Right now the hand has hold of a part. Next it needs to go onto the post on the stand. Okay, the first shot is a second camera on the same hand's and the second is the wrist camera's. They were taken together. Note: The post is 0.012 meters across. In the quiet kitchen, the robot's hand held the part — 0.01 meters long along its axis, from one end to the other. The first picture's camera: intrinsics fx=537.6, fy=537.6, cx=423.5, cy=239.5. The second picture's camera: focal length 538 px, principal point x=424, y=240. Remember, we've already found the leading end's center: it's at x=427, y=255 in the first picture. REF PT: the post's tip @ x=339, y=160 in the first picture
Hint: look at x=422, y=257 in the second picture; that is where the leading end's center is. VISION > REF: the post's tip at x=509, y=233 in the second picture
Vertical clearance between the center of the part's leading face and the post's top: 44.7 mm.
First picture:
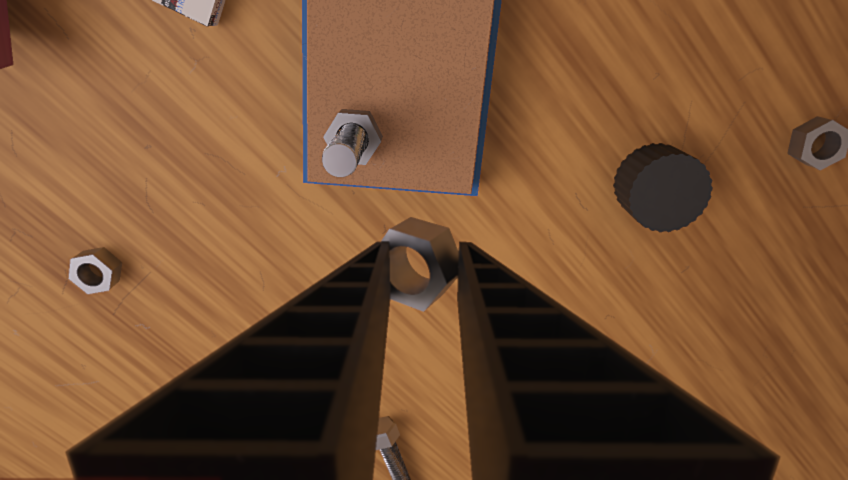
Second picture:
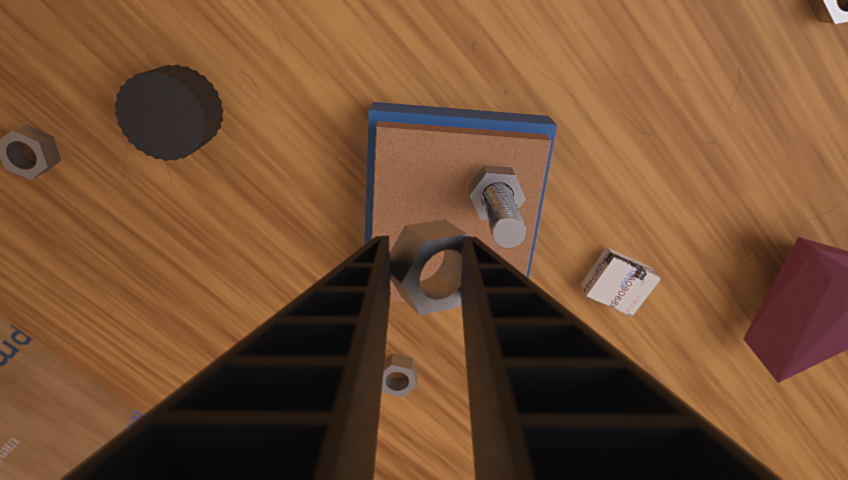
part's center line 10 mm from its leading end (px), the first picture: x=407, y=270
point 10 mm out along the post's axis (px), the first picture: x=334, y=168
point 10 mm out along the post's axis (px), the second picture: x=513, y=246
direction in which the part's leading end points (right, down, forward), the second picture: [-0.49, -0.37, 0.79]
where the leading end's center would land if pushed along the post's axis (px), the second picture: x=423, y=194
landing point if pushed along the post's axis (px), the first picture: x=427, y=201
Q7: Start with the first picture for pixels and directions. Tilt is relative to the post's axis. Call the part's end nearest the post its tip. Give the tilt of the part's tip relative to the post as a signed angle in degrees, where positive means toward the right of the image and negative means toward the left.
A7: +29°
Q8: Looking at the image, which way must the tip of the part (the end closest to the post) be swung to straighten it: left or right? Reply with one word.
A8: left
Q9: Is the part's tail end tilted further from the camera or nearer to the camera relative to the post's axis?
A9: further
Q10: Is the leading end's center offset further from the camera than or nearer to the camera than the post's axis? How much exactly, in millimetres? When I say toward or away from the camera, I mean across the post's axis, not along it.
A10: 5.7 mm further
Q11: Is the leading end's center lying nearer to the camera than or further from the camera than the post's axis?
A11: further
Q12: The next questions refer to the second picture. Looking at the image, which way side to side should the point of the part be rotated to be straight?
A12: Right
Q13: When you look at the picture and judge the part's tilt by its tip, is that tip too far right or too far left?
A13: The tip is too far left.
